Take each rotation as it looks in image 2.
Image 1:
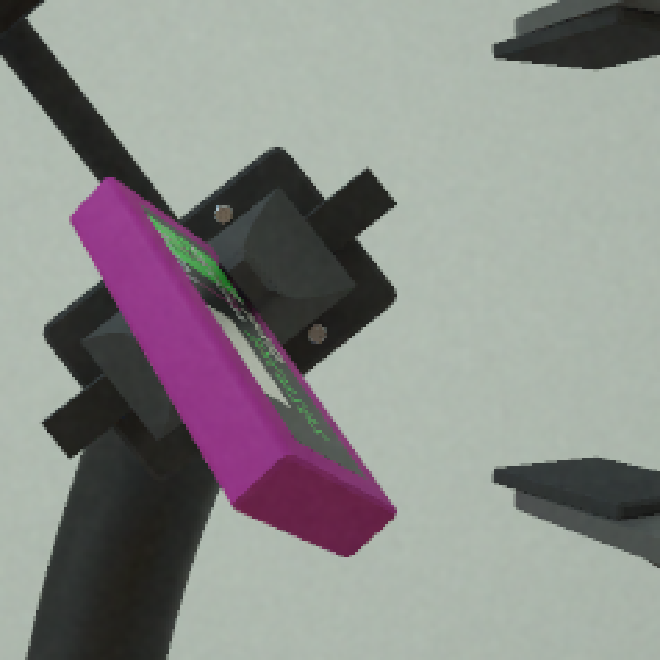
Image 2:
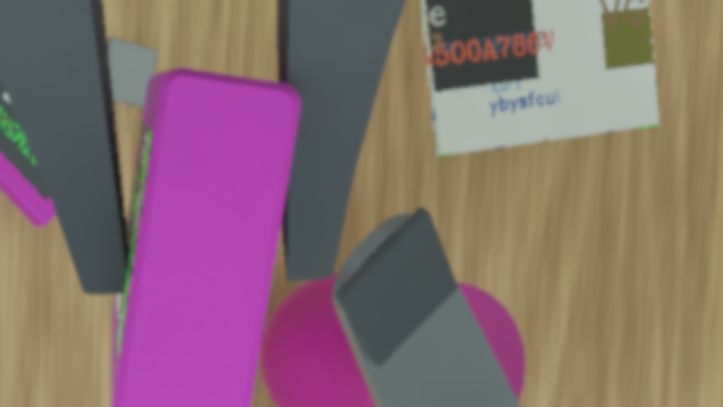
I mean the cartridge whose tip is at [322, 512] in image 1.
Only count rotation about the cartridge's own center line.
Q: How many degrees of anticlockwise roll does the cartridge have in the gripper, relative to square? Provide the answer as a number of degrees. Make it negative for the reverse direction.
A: -12.7
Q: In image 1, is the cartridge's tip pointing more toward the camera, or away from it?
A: toward
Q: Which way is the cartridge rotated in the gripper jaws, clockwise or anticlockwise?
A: clockwise
